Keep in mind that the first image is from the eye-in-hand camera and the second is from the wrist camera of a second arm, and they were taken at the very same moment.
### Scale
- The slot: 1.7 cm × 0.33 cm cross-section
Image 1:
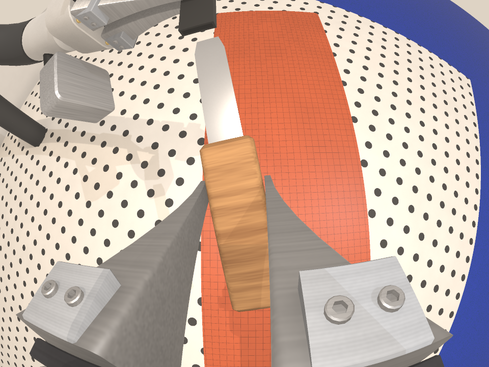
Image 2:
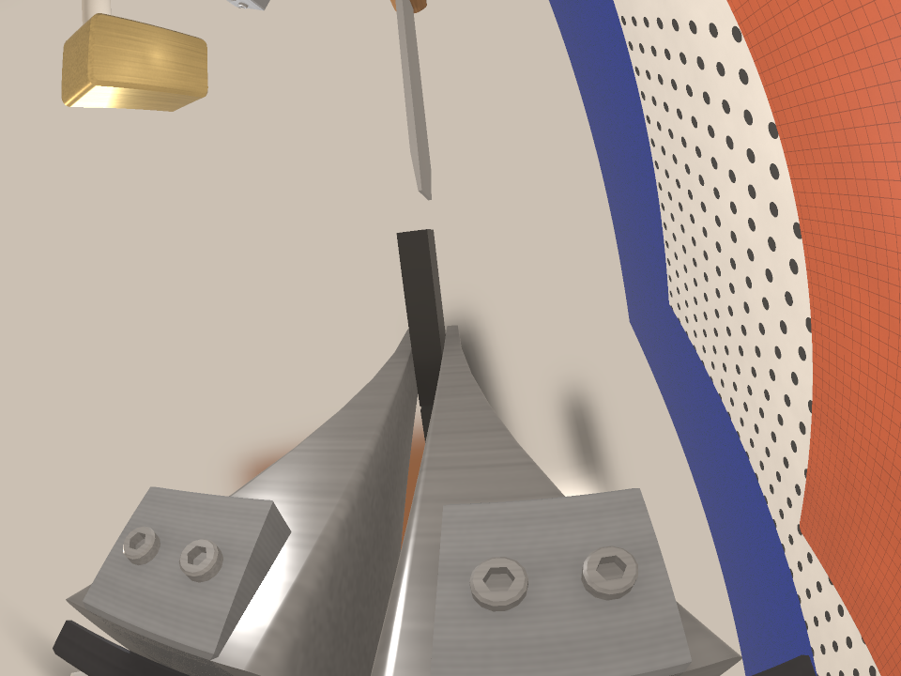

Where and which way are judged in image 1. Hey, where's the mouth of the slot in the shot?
(197, 28)

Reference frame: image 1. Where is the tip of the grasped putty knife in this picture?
(207, 39)

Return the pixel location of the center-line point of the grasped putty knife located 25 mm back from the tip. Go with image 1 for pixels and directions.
(214, 78)

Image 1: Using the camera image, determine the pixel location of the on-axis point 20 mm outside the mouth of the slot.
(197, 58)

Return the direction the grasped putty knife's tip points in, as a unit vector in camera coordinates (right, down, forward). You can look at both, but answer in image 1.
[-0.19, -0.98, 0.06]

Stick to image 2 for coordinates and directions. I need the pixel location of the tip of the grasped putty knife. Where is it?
(425, 195)

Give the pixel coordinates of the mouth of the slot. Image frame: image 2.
(416, 230)

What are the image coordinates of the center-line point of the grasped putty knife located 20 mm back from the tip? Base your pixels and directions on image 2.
(416, 113)

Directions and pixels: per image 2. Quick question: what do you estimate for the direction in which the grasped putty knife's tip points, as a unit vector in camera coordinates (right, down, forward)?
[0.11, 0.99, 0.13]

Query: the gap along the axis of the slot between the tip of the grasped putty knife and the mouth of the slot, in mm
8

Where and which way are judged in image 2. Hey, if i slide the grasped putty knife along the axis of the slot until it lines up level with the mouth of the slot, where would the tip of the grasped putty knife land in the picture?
(429, 229)

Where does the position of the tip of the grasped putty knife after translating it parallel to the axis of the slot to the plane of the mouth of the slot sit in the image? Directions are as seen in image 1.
(207, 29)

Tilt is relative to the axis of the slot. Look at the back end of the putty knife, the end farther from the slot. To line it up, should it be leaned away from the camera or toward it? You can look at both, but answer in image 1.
Away

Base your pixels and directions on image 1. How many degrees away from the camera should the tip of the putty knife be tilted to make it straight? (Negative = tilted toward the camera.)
-3°

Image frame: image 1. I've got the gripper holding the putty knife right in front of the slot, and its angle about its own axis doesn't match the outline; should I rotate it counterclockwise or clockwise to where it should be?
Rotate it 6° counterclockwise.

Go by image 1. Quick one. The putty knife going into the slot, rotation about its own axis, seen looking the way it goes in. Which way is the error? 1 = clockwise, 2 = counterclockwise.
1

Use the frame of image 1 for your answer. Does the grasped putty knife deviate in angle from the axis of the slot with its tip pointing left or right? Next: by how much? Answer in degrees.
6° left

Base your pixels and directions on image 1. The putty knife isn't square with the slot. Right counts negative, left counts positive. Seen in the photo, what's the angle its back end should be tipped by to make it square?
6°

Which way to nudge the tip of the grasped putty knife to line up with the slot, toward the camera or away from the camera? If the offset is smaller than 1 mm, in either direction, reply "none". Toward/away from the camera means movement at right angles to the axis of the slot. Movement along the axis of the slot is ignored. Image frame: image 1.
none

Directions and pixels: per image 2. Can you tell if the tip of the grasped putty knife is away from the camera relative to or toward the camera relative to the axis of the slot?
away

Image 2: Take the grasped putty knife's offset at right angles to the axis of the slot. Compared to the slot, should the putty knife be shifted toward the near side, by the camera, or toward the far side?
Toward the near side, 5 mm.
